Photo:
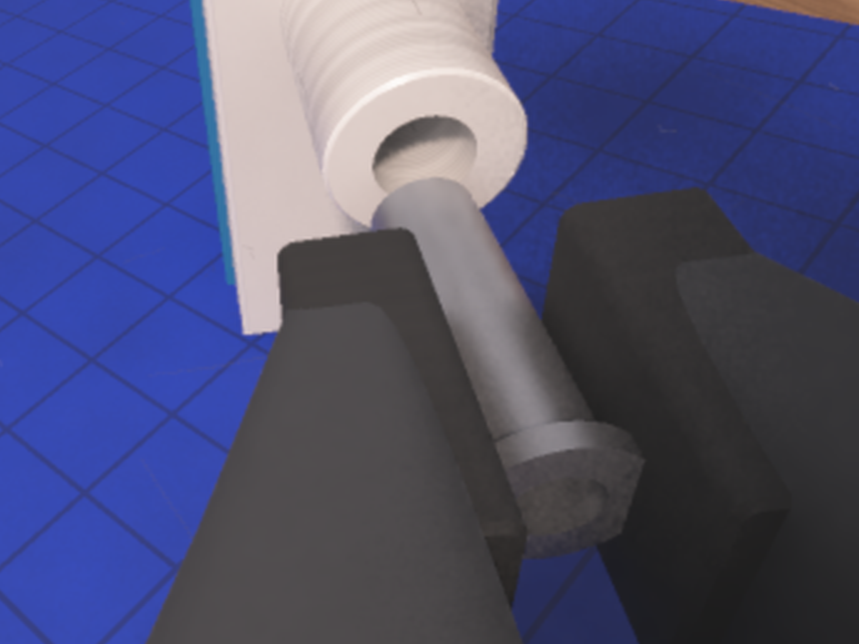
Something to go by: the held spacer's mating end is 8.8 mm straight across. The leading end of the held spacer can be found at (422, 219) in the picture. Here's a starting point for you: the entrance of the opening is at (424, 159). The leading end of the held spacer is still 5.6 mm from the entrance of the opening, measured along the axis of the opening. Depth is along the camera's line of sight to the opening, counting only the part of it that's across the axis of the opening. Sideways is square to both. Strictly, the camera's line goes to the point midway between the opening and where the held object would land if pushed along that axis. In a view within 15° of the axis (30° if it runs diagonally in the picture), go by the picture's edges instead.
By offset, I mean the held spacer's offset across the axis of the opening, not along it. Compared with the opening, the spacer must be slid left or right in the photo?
Right

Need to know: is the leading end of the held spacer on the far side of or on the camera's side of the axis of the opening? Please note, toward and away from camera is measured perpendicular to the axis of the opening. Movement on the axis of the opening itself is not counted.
far side

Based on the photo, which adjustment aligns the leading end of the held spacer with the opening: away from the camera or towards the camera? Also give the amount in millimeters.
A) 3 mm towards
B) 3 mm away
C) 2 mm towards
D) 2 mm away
C

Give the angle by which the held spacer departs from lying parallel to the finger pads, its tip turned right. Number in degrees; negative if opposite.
-2

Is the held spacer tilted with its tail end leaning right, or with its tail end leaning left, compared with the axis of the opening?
right

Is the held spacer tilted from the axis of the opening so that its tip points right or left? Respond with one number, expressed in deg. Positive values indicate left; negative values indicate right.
2
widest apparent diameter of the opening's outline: 109 px
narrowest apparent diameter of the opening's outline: 79 px
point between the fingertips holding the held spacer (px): (474, 316)
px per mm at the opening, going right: 12.0
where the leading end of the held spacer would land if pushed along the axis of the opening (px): (406, 180)
